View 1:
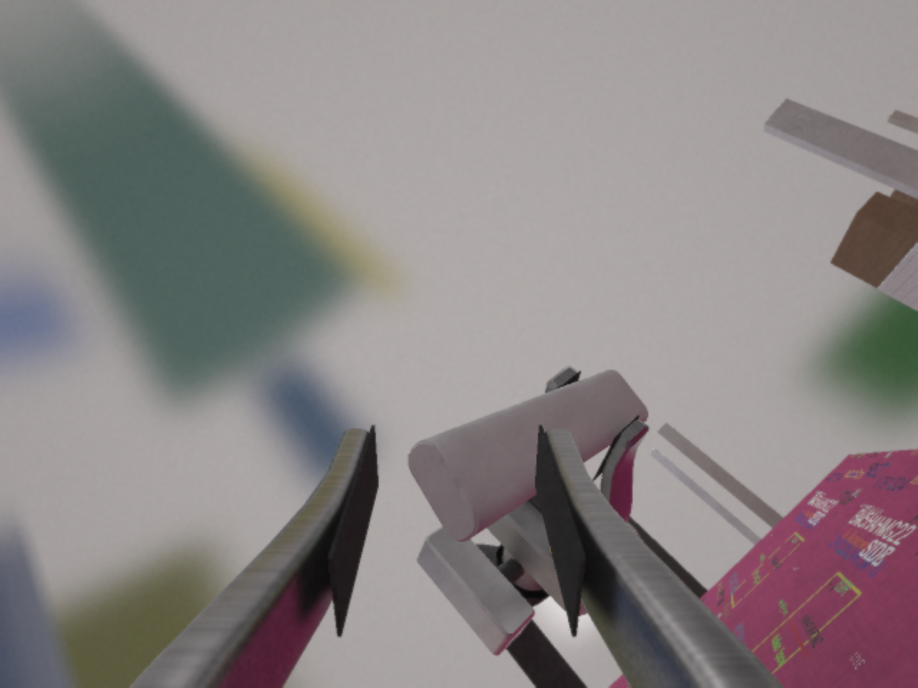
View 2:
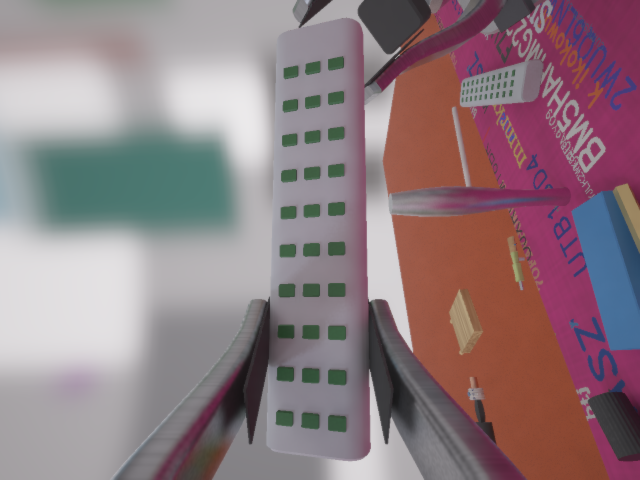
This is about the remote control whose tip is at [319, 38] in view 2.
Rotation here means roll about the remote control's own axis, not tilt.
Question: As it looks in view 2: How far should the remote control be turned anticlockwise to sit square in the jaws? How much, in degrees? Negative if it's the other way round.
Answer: -16
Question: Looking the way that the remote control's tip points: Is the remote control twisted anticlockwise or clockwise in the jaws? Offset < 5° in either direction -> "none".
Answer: anticlockwise
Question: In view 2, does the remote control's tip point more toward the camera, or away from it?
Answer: away
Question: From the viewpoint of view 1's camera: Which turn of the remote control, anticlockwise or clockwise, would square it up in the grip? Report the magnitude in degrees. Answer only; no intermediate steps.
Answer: 16° anticlockwise
